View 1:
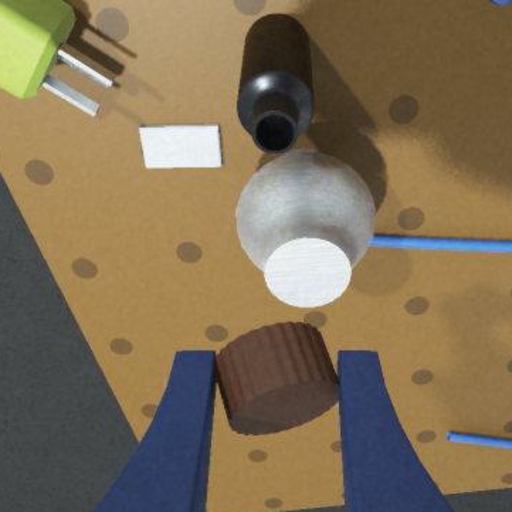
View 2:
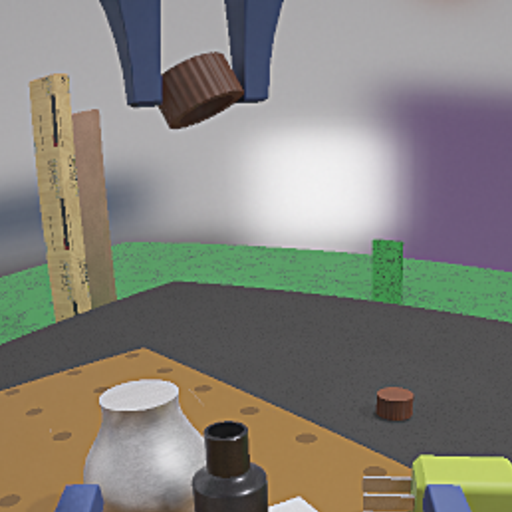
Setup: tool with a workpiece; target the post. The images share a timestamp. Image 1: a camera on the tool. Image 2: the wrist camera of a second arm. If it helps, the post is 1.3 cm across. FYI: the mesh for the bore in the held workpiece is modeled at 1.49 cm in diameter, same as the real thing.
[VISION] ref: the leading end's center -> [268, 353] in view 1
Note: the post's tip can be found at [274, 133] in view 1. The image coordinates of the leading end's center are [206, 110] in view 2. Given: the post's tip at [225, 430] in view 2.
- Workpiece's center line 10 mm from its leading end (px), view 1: [283, 401]
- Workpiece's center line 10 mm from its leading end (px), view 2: [189, 77]
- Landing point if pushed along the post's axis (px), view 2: [226, 430]
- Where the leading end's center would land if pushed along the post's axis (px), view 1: [274, 132]
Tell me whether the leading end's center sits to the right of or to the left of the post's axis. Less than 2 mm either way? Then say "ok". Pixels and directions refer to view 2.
ok
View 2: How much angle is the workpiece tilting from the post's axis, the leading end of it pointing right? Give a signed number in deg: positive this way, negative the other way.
23
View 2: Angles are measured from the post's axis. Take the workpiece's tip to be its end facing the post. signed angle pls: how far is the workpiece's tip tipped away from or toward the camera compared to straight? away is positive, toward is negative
-11°
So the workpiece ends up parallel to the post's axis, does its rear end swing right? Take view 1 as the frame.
No
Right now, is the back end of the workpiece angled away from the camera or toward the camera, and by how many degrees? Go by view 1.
Away from the camera, 19 degrees
